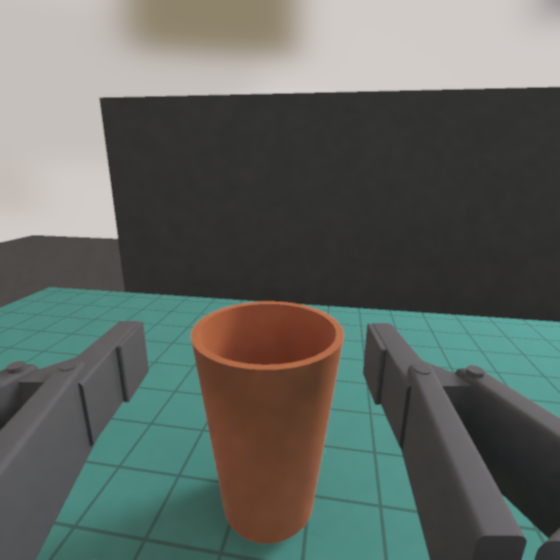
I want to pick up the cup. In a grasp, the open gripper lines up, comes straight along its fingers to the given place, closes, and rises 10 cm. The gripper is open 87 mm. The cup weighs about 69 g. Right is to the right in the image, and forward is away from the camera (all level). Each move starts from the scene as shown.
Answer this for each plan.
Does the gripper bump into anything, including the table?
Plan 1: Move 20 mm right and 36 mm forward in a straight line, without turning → Yes
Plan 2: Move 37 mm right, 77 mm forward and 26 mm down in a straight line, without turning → Yes
